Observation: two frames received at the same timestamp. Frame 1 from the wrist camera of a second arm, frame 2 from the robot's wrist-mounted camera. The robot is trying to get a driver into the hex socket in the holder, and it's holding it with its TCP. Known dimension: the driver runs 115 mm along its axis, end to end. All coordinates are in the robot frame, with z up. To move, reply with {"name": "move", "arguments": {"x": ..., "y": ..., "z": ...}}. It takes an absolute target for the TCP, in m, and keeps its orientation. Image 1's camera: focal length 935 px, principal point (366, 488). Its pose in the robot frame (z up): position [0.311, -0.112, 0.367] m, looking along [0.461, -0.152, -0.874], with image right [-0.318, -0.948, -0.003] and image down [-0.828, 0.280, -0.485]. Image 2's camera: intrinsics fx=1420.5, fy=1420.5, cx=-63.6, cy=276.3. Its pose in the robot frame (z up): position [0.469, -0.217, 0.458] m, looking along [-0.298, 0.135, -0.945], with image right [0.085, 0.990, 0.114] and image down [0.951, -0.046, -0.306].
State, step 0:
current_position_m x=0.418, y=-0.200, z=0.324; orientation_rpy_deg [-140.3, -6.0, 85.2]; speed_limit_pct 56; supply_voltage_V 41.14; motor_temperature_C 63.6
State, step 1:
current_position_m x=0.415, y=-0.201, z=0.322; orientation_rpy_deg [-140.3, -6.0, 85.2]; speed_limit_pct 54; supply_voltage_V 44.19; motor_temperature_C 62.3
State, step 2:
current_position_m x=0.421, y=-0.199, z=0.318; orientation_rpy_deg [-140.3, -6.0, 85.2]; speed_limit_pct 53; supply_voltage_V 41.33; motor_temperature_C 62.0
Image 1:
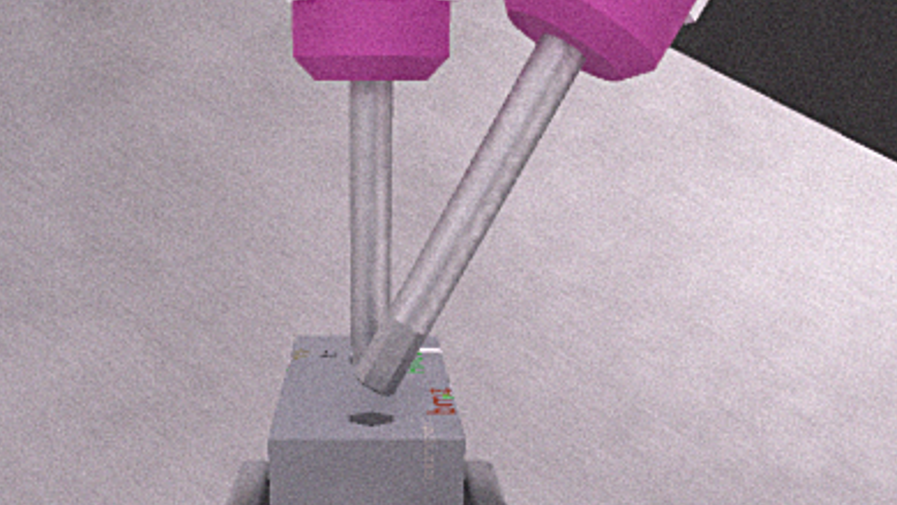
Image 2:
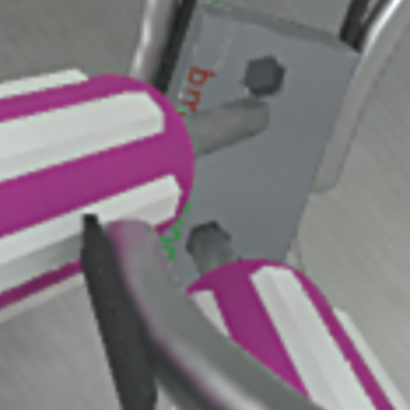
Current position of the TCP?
x=0.421, y=-0.199, z=0.318
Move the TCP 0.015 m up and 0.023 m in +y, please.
{"name": "move", "arguments": {"x": 0.421, "y": -0.176, "z": 0.333}}
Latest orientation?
[-140.3, -6.0, 85.2]
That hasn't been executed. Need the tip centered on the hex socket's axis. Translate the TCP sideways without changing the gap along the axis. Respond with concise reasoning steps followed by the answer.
Now at x=0.421, y=-0.199, z=0.318
Move by x=-0.004, y=0.002, z=0.004
x: 0.421 - 0.004 = 0.417
y: -0.199 + 0.002 = -0.197
z: 0.318 + 0.004 = 0.322
So: {"name": "move", "arguments": {"x": 0.417, "y": -0.197, "z": 0.322}}
